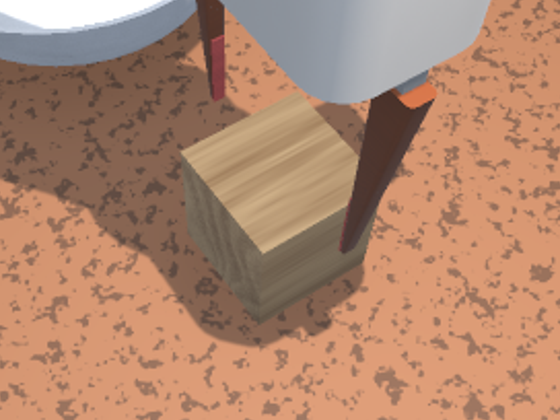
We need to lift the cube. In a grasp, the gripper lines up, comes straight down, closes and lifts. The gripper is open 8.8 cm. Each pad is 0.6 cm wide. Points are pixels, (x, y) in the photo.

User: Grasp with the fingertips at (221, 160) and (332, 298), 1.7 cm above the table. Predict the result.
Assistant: It's held firmly, and lifts cleanly.
